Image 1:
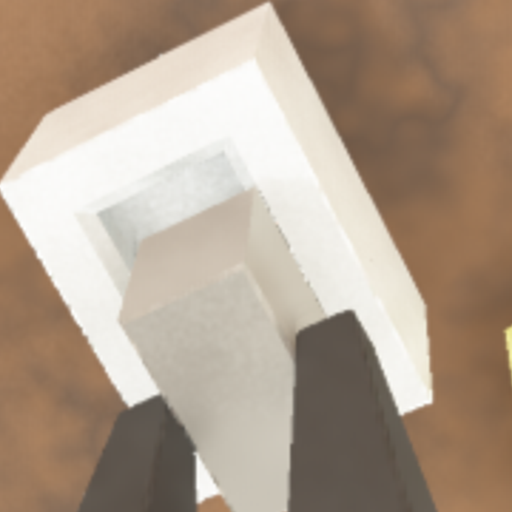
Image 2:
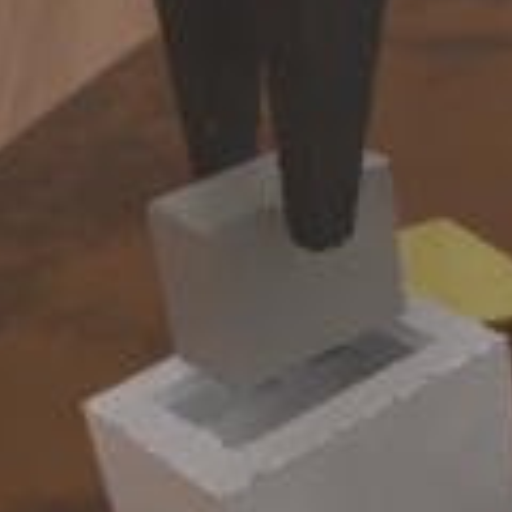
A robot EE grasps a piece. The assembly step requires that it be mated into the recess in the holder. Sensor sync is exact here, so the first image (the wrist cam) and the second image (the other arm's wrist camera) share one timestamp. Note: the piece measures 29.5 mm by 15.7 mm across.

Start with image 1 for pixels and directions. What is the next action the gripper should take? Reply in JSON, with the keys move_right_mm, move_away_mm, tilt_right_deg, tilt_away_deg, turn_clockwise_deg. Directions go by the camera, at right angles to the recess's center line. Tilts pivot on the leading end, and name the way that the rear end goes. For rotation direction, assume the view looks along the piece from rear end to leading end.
{"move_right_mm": -4.7, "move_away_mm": -0.2, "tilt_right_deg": -1, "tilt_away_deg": -2, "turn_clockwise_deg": 0}
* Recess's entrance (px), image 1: (218, 296)
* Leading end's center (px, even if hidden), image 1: (254, 311)
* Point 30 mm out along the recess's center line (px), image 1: (195, 397)
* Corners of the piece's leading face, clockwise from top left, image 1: (147, 240), (253, 190), (357, 380), (254, 425)
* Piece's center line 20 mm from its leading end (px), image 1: (245, 383)
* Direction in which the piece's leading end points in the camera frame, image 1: [0.05, -0.41, 0.91]
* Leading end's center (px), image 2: (292, 338)
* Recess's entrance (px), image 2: (292, 368)
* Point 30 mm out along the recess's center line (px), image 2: (254, 176)
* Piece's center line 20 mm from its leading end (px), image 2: (273, 211)
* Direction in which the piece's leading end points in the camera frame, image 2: [0.05, 0.80, 0.59]
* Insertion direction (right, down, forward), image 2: [0.08, 0.79, 0.61]
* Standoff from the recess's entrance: 2.1 mm
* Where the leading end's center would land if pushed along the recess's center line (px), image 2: (295, 350)
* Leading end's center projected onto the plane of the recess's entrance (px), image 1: (255, 305)

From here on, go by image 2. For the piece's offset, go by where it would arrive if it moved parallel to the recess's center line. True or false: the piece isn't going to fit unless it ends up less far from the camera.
True

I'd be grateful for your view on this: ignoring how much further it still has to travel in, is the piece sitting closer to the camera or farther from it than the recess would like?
farther
